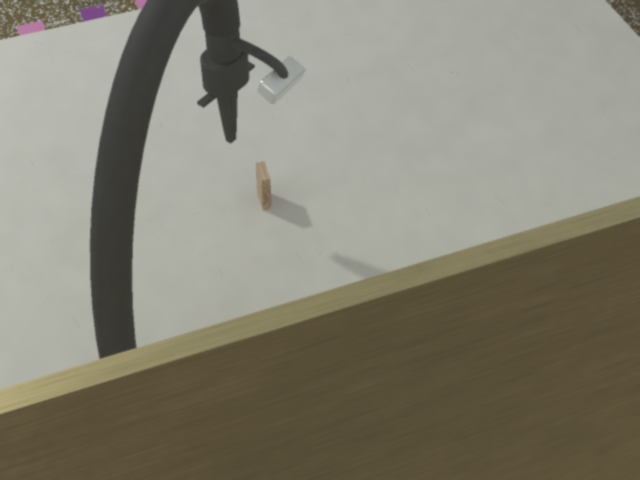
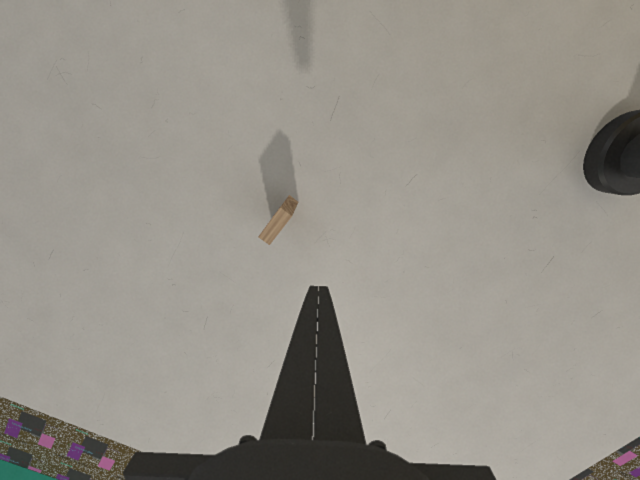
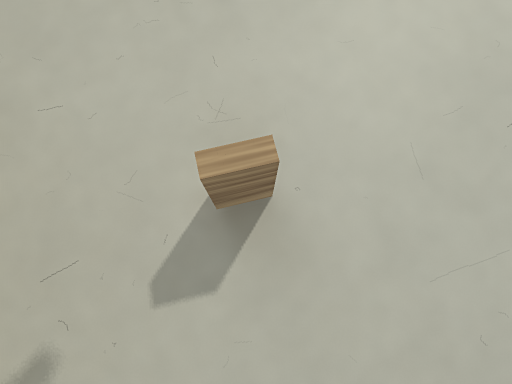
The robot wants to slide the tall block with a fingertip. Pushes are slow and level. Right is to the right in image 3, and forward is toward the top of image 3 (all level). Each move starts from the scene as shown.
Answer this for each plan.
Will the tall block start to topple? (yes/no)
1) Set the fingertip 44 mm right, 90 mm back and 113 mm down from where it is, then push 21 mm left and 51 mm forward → yes
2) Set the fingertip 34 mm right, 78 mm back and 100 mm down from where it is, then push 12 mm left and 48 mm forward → yes
